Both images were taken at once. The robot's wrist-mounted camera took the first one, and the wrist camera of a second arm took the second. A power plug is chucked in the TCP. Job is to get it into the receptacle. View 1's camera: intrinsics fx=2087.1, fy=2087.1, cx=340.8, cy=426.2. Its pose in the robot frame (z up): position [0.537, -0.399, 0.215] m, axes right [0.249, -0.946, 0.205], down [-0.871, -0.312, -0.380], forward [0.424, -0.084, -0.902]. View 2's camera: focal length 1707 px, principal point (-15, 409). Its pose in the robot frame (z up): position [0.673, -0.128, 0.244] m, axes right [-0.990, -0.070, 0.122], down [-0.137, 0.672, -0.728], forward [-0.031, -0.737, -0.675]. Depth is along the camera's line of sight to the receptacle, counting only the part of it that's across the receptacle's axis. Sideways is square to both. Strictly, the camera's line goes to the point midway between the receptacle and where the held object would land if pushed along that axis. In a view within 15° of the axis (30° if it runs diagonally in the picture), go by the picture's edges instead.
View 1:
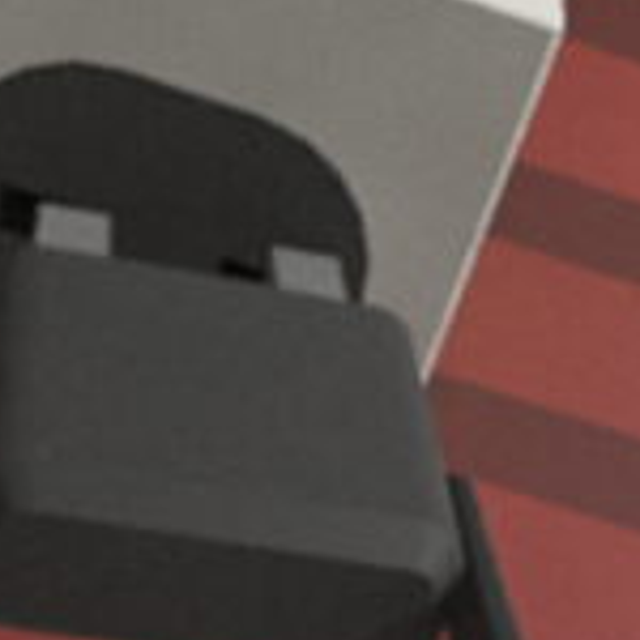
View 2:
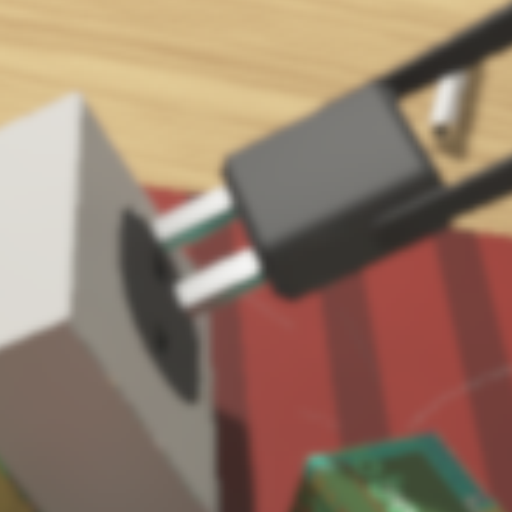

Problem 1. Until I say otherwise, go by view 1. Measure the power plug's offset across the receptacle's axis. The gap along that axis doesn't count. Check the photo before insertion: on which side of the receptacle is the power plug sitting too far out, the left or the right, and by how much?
The right, 4 mm
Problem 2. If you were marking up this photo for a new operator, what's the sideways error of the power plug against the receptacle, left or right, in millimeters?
Right, 4 mm
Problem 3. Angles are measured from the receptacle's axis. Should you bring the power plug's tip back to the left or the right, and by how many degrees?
The right, 11°
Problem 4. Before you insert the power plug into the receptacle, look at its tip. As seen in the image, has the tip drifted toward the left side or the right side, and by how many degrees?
The left side, 11 degrees
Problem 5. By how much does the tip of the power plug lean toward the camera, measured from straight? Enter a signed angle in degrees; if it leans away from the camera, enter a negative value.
3°
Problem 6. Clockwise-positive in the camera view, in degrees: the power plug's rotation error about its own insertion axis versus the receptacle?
-4°
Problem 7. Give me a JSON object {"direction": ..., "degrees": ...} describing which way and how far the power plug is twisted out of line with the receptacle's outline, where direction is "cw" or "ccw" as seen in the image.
{"direction": "ccw", "degrees": 4}
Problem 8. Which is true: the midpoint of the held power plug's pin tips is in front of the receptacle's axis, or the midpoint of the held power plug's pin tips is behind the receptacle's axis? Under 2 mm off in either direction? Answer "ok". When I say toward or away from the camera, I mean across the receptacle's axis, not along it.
in front
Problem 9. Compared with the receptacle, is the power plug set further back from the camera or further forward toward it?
Further forward
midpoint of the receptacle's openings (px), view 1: (142, 256)
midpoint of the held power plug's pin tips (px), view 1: (186, 247)
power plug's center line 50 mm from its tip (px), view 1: (208, 571)
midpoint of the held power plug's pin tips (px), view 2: (169, 270)
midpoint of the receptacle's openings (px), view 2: (161, 304)
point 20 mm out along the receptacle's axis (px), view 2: (254, 266)
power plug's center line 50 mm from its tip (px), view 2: (407, 155)
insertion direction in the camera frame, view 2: [-0.85, 0.34, 0.39]
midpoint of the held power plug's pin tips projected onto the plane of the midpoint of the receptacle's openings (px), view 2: (151, 278)
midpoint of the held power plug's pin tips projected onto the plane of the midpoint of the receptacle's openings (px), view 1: (192, 232)
